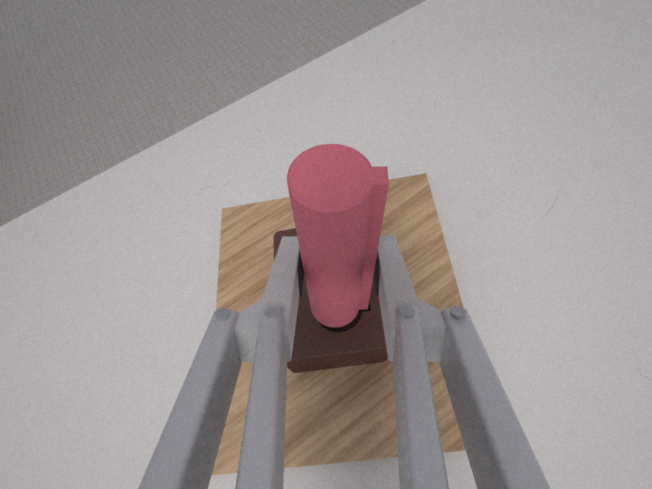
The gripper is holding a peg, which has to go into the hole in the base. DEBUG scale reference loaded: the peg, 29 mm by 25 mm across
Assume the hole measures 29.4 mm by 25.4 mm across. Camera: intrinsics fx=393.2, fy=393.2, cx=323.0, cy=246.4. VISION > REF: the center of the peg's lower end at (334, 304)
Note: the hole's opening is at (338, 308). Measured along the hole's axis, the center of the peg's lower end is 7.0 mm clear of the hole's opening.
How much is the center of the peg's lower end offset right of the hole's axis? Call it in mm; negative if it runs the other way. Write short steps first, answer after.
Bottom at (334, 304), hole at (338, 308)
Gap along the axis ≈ 7.0 mm
Pushed straight in, it lands at (336, 309)
Its miss has a component of 1.8 px left
Scale that way ≈ 1.89 px/mm
Offset = 1.8 / 1.89 = 1.0 mm
Answer: -1.0
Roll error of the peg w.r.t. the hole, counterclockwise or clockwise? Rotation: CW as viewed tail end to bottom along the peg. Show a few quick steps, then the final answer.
Across its bottom, its midline runs from (308, 304) to (361, 304)
Matched to the hole, that would run from (308, 306) to (361, 301)
So it's rolled about 5° clockwise
Answer: clockwise
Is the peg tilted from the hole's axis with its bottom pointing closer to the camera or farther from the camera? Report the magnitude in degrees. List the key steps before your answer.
If it were straight, the peg would be seen about 23° from end-on
It's seen about 21° from end-on
Its tail end leans 23 - 21 = 2° closer to the camera, so its bottom points farther from the camera
Answer: farther, 2°
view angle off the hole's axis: 22°
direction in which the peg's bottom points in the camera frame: [0.04, 0.49, 0.87]
